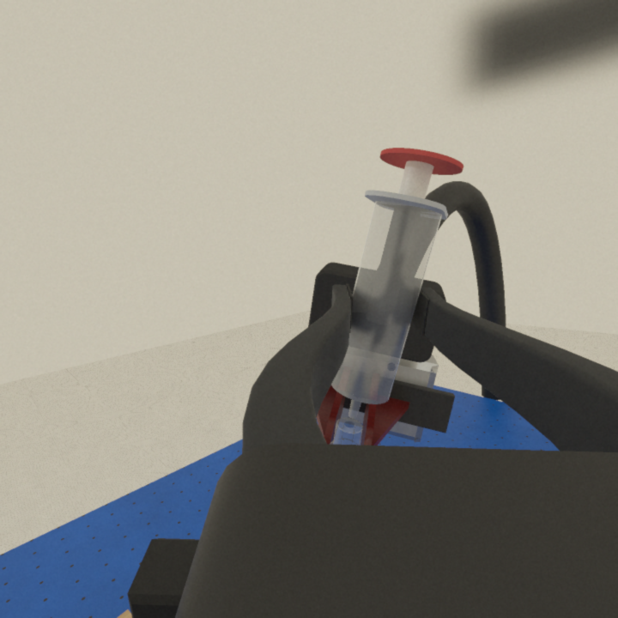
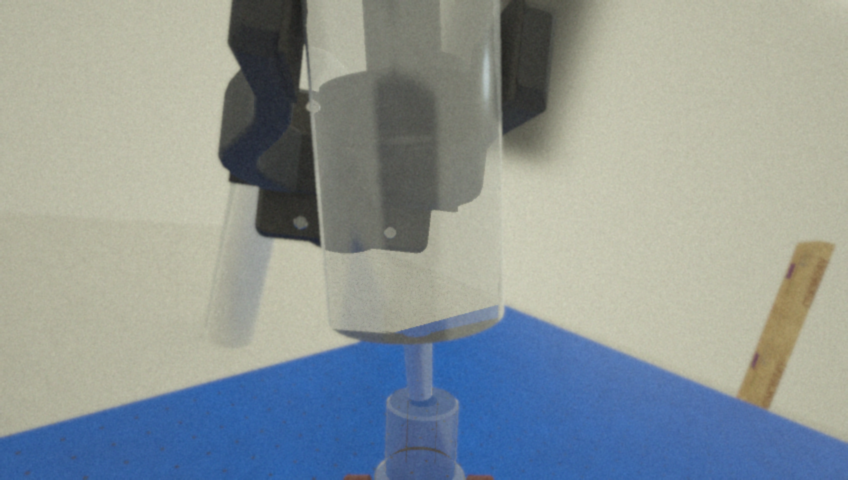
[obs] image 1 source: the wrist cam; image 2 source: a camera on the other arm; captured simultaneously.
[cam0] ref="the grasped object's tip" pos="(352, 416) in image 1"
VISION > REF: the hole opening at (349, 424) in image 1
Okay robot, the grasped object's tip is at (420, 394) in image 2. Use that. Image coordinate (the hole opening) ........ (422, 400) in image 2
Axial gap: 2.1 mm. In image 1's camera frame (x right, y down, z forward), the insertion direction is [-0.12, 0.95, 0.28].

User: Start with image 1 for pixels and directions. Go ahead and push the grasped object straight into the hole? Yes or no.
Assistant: No. Swing the grasped object's back end 5° left and 4° toward the camera, pivoting on its leading end. Shift the grasped object 0.5 mm left and 2.9 mm toward the camera. Then guide it straight in.
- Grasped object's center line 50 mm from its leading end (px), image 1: (384, 298)
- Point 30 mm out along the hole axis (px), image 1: (361, 356)
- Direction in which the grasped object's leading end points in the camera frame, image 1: [-0.21, 0.95, 0.22]
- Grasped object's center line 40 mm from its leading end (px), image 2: (405, 99)
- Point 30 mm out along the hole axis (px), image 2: (430, 197)
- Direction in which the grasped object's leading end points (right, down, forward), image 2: [0.04, 0.99, 0.15]
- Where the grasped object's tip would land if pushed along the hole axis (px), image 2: (419, 409)
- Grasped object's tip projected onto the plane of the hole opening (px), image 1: (351, 420)
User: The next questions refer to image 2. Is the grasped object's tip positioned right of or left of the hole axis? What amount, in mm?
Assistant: Left, 0.4 mm
